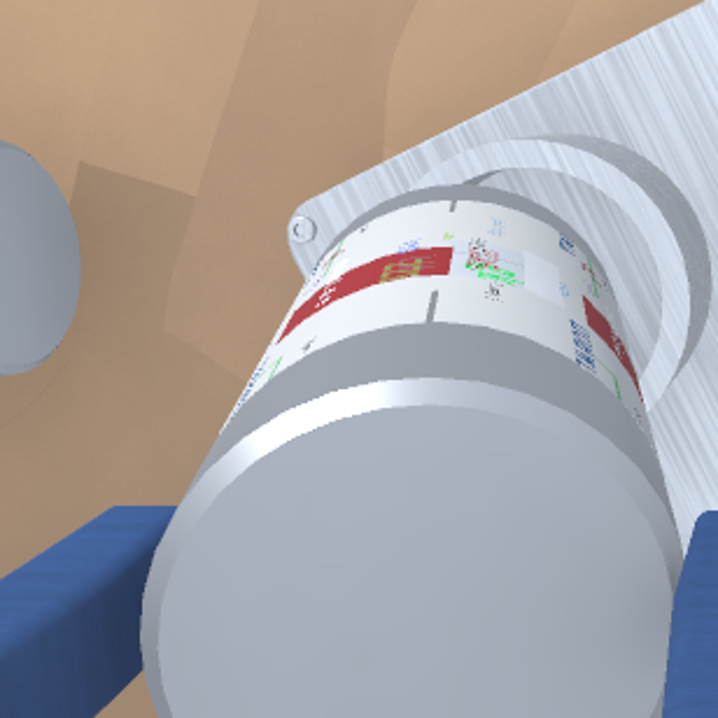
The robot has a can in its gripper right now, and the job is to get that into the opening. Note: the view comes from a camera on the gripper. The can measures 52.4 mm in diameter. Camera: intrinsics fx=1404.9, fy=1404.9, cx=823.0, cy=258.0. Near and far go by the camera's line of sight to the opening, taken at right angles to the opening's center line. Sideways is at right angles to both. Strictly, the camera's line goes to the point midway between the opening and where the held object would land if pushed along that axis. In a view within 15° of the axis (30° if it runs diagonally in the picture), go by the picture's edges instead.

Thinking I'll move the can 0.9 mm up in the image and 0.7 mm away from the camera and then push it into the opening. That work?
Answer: Not yet. That move goes the wrong way. Tilt the can's back end 13 deg up in the image and 10 deg away from the camera, pivoting on its leading end. Shift the can 0.9 mm down in the image and 0.7 mm away from the camera. Then push it straight in.
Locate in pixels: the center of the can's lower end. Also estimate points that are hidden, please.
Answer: (462, 334)
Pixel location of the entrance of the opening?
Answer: (528, 302)
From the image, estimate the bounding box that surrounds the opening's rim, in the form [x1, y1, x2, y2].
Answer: [396, 167, 662, 433]
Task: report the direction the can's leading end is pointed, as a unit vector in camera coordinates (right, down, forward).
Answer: [-0.21, -0.23, 0.95]
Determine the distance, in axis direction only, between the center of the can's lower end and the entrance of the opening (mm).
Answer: 43.0 mm
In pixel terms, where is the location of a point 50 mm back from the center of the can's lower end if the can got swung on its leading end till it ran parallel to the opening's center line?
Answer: (347, 401)
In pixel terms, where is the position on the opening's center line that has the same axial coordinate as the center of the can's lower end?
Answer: (462, 341)
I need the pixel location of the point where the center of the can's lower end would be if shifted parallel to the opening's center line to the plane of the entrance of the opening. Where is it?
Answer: (529, 296)
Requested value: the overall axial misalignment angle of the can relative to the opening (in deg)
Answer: 17 deg
